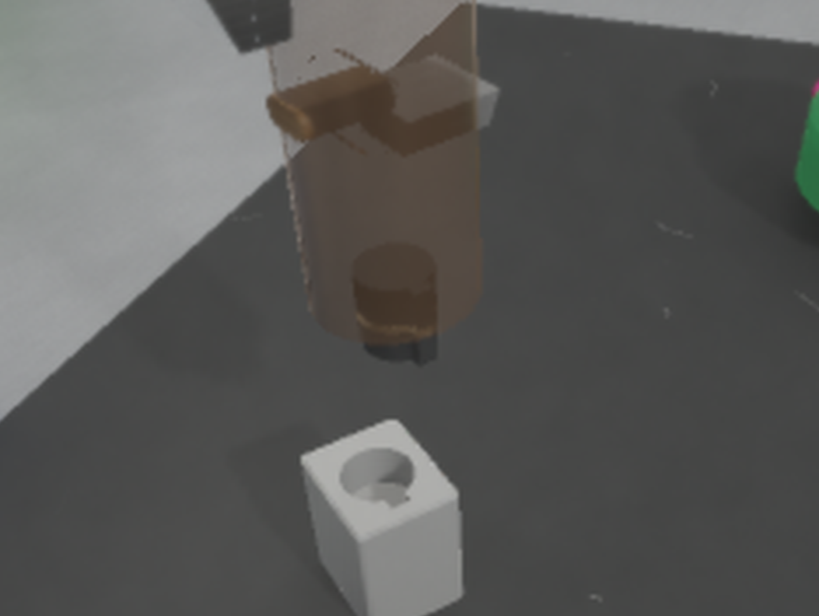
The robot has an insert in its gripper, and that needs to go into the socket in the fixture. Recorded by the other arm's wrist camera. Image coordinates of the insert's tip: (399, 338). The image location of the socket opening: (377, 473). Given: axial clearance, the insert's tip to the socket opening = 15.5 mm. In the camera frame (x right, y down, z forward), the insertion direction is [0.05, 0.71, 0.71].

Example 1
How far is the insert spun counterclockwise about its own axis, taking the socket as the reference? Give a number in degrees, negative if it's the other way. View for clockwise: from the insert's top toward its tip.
5
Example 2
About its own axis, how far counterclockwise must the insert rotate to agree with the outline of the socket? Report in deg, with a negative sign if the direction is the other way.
-5
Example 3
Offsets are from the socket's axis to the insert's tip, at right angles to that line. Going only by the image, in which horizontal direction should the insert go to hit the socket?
Leftward
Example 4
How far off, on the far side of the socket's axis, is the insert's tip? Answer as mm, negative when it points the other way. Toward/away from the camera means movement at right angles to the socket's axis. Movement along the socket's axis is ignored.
3.5
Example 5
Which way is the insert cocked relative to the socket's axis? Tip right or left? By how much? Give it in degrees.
0 degrees
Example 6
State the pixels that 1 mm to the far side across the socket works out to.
6.4
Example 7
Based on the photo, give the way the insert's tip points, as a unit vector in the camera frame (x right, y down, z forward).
[0.05, 0.71, 0.71]
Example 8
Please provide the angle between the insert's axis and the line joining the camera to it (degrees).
53 degrees
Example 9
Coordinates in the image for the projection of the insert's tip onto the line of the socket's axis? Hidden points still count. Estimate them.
(363, 363)
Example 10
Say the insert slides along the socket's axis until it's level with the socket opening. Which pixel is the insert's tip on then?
(409, 448)
